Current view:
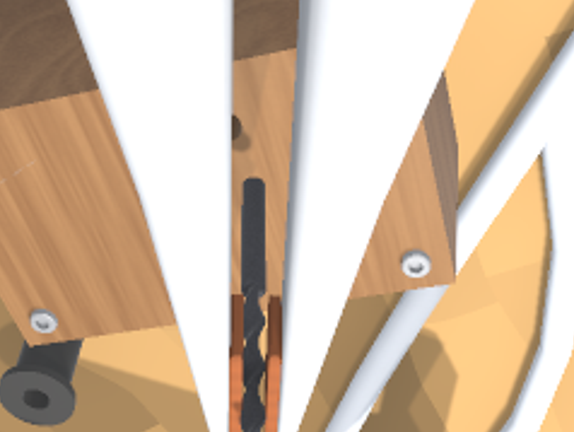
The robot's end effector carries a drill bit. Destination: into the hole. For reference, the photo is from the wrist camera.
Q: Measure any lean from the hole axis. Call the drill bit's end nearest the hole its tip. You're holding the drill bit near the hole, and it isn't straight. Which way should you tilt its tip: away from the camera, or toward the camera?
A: toward

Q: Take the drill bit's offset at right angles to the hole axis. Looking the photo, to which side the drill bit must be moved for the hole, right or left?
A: Left

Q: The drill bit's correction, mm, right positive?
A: -5.6 mm

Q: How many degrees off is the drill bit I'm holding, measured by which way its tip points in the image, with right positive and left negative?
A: -6°

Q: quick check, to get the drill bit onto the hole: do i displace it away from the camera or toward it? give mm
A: toward the camera, 3.5 mm

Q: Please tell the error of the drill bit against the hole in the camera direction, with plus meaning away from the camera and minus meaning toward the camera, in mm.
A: +3.5 mm

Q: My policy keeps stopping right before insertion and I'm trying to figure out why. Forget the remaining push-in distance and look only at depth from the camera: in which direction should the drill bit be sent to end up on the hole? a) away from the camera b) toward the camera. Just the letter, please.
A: b
